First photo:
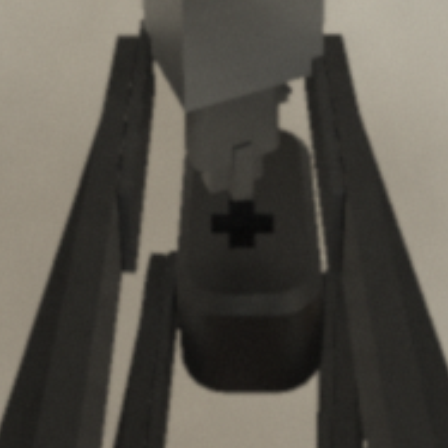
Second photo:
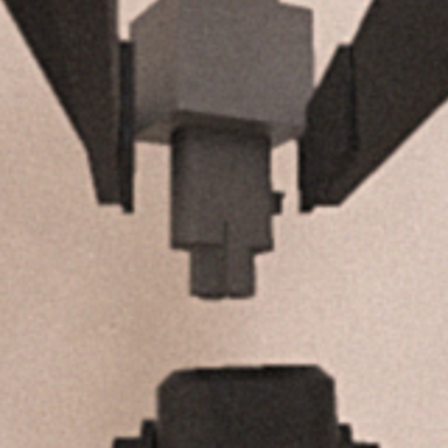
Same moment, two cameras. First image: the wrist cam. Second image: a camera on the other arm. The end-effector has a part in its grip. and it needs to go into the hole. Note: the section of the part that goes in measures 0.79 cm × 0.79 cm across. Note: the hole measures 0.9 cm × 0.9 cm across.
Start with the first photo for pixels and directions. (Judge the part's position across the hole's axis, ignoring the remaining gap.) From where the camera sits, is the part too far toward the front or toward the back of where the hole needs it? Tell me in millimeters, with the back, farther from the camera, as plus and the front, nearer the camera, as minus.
-1.3 mm
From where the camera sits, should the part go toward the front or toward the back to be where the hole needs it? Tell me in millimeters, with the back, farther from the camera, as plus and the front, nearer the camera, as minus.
+1.3 mm
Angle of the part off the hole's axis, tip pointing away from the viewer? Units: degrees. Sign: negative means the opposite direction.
0
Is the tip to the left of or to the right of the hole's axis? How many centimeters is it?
left, 0.11 cm
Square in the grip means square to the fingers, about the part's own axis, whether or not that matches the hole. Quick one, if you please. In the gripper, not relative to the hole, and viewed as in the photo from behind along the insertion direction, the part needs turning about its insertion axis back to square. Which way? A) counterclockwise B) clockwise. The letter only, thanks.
B
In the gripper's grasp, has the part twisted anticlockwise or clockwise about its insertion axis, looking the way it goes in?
Anticlockwise
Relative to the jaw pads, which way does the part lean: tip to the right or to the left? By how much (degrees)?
0°
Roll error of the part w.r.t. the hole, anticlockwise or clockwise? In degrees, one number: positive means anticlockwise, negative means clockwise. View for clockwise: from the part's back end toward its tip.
+24
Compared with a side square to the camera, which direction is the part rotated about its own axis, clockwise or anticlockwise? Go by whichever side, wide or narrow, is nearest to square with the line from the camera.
anticlockwise
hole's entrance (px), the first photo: (241, 222)
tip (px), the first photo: (232, 179)
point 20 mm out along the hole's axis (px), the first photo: (237, 109)
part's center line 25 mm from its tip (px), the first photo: (231, 28)
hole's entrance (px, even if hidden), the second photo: (233, 373)
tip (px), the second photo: (222, 296)
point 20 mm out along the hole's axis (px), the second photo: (226, 211)
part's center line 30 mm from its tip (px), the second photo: (219, 64)
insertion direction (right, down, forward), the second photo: [0.04, 0.96, -0.27]
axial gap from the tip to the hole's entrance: 0.91 cm
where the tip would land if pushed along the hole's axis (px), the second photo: (225, 372)
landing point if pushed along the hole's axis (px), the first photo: (234, 229)
